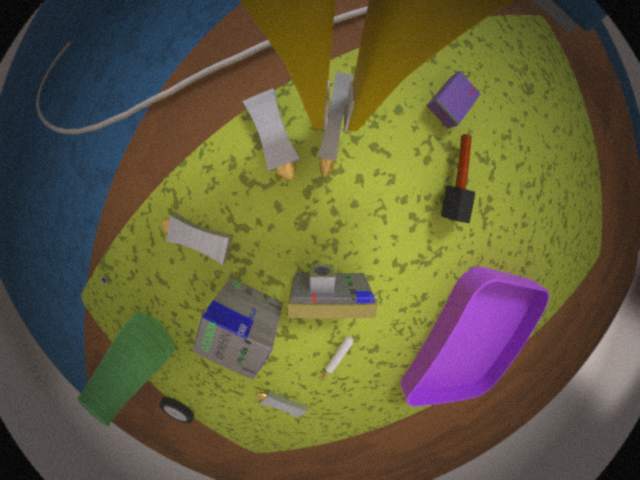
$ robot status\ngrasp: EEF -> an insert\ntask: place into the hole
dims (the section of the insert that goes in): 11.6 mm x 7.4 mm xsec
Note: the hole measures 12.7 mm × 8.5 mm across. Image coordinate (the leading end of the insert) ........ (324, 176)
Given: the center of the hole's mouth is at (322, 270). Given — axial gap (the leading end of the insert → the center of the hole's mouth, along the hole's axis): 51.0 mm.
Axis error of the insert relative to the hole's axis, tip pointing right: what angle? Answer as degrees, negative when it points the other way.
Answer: -9
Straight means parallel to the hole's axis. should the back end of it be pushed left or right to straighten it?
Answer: left
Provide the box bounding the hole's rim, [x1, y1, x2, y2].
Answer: [314, 265, 329, 275]
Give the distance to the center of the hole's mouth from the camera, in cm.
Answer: 12.7 cm
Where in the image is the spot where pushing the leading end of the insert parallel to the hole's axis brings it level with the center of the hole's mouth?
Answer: (321, 270)
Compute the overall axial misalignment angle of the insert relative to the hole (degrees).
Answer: 9°
